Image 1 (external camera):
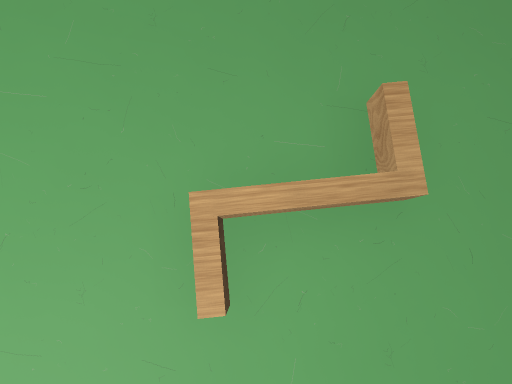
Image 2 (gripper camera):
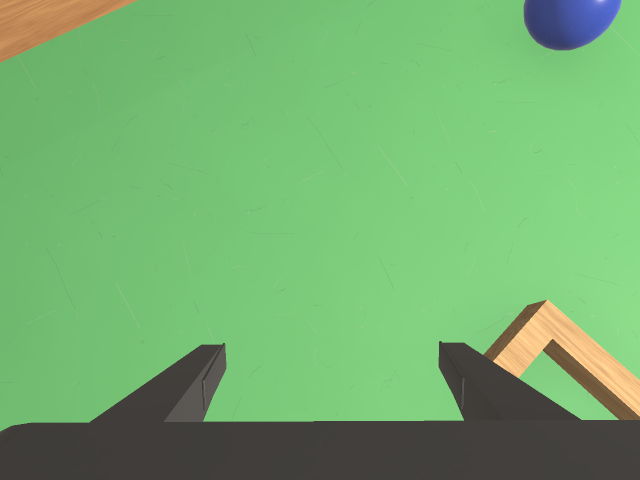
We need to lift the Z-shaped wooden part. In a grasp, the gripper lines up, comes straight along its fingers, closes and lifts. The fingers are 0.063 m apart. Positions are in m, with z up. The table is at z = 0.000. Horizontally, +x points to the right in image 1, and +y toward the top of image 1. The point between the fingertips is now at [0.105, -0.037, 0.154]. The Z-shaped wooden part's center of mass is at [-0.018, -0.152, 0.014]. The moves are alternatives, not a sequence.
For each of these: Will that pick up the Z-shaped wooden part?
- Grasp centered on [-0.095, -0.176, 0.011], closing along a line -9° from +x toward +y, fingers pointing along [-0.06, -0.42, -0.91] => Yes
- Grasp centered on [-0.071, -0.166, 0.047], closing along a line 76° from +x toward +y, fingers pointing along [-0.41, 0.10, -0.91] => No
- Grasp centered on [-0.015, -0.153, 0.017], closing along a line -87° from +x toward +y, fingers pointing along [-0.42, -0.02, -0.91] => Yes
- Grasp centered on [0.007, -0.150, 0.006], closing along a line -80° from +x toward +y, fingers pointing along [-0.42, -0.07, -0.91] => Yes
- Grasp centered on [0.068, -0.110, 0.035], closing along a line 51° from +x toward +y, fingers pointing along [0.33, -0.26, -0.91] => No
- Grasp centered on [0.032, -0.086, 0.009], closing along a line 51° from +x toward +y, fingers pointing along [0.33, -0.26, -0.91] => No
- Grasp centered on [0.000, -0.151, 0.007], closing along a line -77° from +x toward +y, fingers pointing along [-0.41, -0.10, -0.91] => Yes
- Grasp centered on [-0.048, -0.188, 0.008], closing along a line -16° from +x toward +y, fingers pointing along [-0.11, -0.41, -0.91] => No
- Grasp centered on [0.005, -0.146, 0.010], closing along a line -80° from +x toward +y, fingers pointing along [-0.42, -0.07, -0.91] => Yes
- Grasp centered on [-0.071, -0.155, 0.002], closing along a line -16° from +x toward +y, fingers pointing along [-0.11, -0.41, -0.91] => No
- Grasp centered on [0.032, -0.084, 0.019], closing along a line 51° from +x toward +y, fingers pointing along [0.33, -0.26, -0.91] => No
